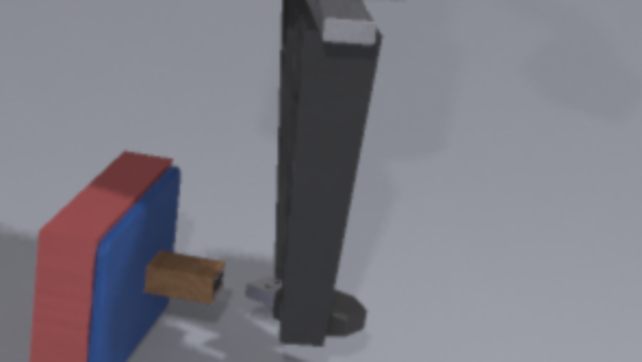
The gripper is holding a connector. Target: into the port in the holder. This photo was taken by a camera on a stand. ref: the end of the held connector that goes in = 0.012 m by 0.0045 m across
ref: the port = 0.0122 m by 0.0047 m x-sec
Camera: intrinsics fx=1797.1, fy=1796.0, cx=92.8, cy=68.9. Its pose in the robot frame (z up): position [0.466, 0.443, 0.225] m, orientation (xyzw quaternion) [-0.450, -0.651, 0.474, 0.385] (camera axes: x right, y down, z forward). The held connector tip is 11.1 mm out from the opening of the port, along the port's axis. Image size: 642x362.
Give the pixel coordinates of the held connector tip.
(256, 285)
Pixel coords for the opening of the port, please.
(218, 282)
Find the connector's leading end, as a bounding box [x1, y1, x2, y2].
[244, 275, 267, 296]
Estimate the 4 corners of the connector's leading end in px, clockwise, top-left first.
(246, 283), (267, 275), (265, 288), (244, 296)
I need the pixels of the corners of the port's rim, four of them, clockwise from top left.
(223, 269), (222, 283), (212, 296), (214, 282)
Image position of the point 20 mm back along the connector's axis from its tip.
(310, 306)
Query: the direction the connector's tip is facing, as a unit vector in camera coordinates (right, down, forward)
[-0.77, -0.24, 0.59]
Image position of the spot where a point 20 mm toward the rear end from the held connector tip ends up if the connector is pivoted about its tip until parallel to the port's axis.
(320, 297)
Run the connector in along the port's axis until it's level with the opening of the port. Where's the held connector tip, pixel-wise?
(221, 279)
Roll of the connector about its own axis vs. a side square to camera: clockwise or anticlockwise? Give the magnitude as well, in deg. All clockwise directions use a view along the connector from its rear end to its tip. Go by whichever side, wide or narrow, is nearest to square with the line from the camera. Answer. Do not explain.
23 degrees anticlockwise
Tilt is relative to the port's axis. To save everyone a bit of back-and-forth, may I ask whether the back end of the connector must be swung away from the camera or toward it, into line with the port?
Away
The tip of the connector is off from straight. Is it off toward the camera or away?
away
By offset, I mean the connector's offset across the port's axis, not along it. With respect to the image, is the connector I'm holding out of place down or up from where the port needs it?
up
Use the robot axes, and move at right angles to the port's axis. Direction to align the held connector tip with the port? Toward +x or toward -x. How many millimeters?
4 mm +x
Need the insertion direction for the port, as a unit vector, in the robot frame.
[0.00, -1.00, 0.00]
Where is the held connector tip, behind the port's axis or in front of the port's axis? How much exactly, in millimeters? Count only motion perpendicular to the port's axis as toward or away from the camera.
Unclear from this view: somewhere between 1 mm in front and 15 mm behind. A closer look or another angle would help.
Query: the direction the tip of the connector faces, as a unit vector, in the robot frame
[-0.37, -0.93, 0.02]
